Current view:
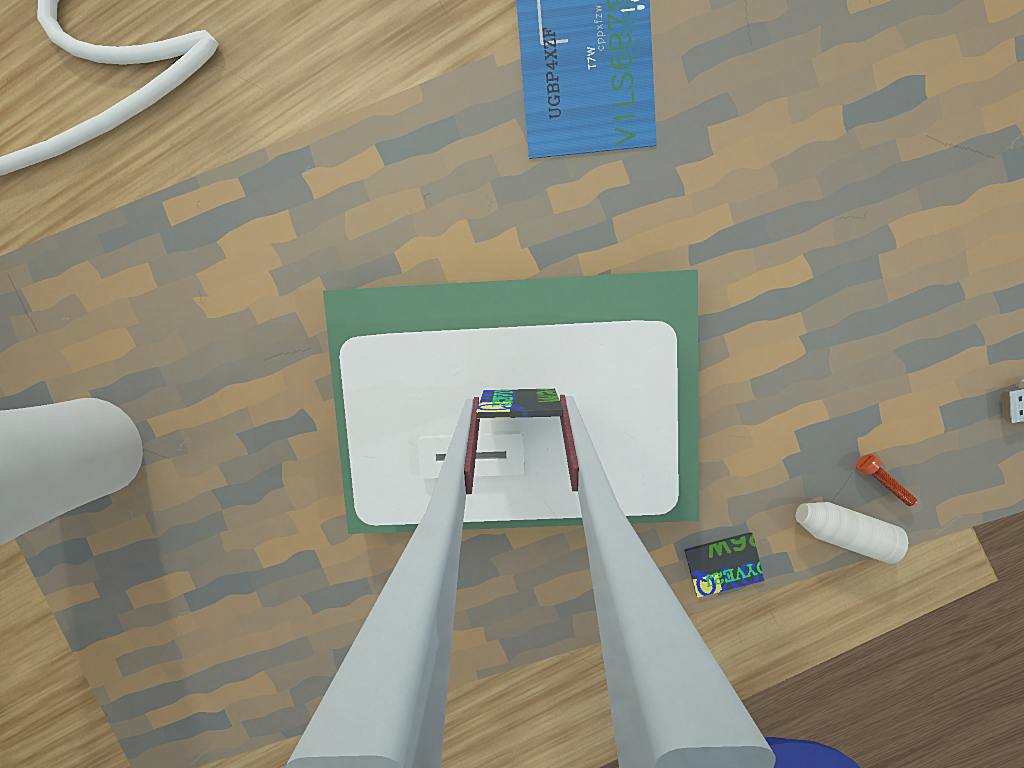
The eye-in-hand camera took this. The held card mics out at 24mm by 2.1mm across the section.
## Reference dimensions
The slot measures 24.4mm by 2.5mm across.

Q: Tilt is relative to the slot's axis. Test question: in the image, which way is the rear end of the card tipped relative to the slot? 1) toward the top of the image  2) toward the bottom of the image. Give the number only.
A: 2
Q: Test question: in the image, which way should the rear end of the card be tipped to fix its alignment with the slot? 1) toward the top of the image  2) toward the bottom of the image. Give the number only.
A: 1
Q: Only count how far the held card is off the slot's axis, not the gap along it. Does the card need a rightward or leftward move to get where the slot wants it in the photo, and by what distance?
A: Leftward, 16.7 mm
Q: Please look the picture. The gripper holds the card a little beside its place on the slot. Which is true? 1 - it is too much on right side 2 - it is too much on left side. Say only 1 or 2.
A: 1
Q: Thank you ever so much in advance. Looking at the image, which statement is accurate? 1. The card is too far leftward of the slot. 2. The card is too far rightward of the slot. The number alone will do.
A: 2
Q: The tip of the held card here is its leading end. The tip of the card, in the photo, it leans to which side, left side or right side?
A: left
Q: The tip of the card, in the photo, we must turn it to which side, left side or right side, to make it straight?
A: right
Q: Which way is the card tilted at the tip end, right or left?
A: Left
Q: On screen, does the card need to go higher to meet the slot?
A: No
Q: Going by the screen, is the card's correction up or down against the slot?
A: The correction is down on the screen.
